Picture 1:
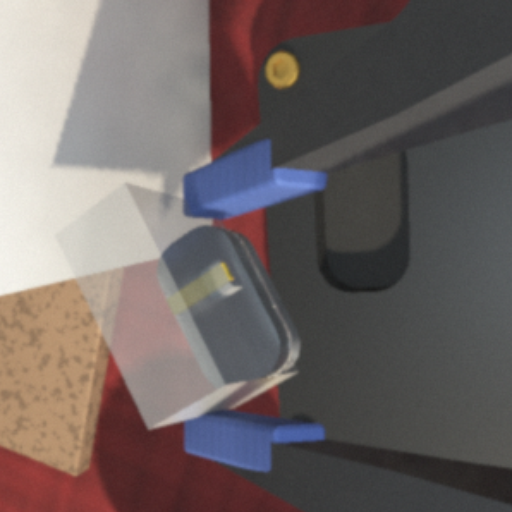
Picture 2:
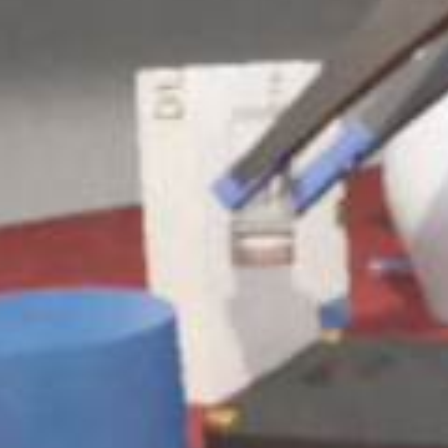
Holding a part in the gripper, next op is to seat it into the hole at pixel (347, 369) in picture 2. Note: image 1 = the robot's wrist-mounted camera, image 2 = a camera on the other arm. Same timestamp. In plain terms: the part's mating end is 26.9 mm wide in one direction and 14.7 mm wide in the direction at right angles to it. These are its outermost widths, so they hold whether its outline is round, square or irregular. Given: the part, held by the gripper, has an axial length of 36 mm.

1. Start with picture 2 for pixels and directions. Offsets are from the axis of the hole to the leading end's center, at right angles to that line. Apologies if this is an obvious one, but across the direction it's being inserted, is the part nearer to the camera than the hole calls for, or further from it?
nearer
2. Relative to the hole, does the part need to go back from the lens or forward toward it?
Back from the lens, 7.2 mm.
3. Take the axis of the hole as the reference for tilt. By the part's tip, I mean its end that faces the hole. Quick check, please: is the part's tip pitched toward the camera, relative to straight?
Yes
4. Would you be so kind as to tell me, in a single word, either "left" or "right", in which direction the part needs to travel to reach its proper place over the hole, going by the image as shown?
right
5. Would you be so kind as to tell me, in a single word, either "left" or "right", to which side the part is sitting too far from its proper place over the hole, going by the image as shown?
left
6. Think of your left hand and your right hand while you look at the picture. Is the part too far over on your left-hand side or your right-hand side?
It's too far over on the left-hand side.
